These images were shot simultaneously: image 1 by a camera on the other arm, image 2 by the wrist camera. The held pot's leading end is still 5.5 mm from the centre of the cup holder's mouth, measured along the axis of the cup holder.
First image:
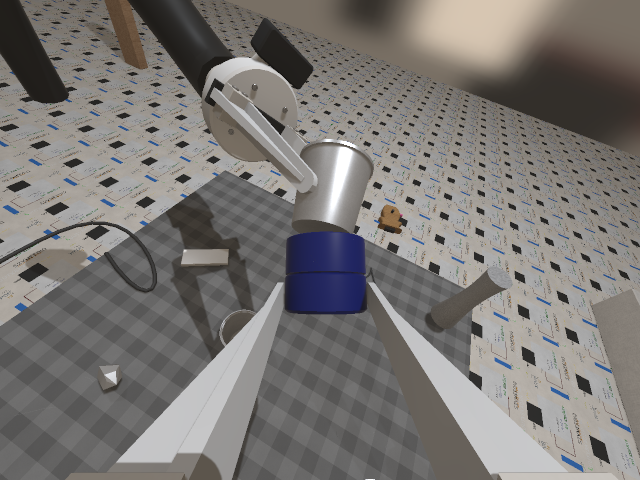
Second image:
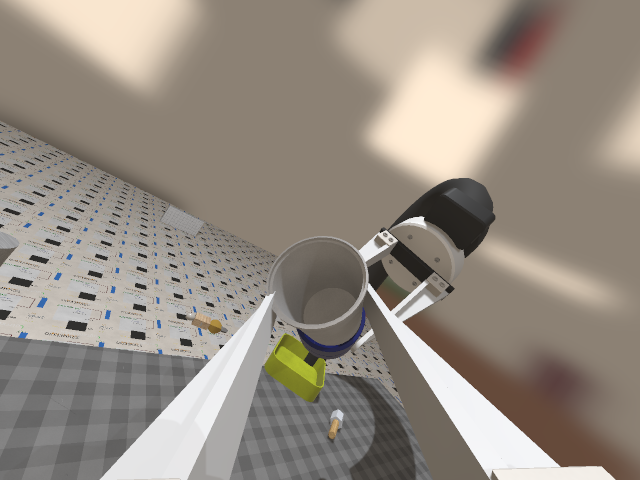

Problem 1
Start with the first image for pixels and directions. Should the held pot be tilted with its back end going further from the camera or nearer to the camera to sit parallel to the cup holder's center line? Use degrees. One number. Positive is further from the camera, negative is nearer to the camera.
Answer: -4.5
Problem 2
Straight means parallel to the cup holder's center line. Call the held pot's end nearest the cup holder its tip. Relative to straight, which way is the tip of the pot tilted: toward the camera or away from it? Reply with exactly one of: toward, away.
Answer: toward
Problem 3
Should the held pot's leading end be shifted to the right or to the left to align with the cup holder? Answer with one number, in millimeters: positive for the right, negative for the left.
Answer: 2.4
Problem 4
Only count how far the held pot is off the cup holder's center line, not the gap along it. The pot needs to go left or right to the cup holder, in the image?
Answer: Right
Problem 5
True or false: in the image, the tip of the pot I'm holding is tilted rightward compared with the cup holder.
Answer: False
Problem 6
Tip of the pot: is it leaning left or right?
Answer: Left.
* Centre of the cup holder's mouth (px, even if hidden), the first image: [325, 240]
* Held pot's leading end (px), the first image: [321, 232]
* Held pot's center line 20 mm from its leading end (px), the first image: [327, 202]
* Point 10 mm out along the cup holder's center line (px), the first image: [325, 224]
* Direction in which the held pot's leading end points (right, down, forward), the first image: [-0.21, 0.94, -0.28]
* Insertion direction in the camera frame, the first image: [0.00, 0.98, -0.21]
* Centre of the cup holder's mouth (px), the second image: [329, 313]
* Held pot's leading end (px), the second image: [331, 314]
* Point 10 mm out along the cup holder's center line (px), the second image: [330, 308]
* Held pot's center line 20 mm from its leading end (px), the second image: [325, 300]
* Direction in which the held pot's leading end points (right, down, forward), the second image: [0.19, 0.60, 0.78]
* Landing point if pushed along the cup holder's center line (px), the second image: [331, 316]
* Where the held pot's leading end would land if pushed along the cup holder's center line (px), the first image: [321, 241]
